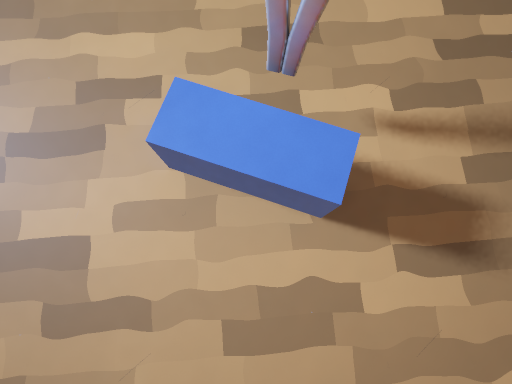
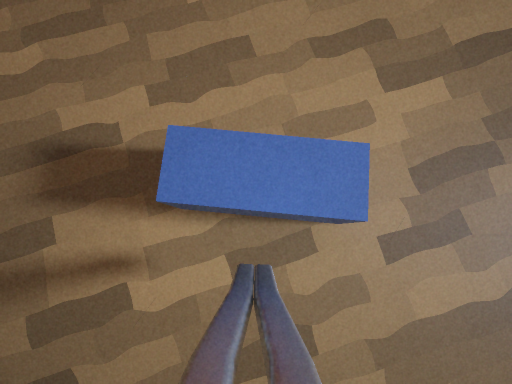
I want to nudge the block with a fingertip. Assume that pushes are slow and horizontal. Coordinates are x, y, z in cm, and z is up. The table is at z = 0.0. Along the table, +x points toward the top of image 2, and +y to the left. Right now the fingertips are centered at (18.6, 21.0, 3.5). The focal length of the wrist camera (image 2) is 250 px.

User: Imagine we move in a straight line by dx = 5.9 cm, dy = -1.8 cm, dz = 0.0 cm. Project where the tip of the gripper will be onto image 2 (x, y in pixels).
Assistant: (285, 163)

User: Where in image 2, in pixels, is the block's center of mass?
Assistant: (263, 180)

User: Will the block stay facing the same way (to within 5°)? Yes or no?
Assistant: No
